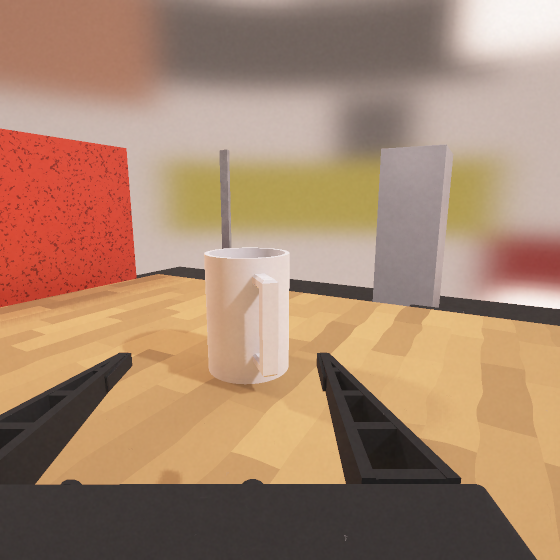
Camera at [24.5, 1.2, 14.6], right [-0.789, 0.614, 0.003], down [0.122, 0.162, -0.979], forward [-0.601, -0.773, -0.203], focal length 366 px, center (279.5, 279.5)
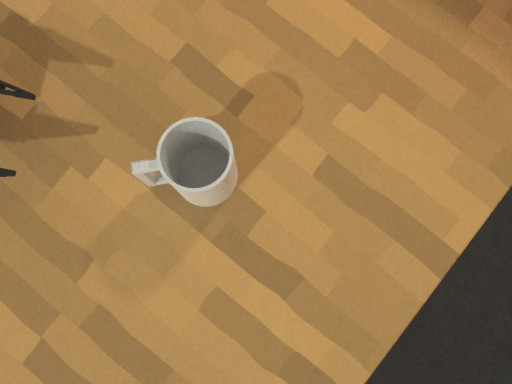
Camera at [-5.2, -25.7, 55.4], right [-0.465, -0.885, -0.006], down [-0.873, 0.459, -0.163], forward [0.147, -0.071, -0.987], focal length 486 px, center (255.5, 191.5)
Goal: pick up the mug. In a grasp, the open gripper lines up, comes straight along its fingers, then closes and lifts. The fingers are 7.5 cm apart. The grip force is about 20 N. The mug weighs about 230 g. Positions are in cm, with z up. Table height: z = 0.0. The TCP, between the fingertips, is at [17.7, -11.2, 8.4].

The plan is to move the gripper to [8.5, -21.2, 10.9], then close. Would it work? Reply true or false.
false

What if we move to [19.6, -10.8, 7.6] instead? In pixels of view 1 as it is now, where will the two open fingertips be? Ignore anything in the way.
[84, 395] and [286, 395]

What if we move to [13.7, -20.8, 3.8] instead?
[156, 360] and [263, 361]
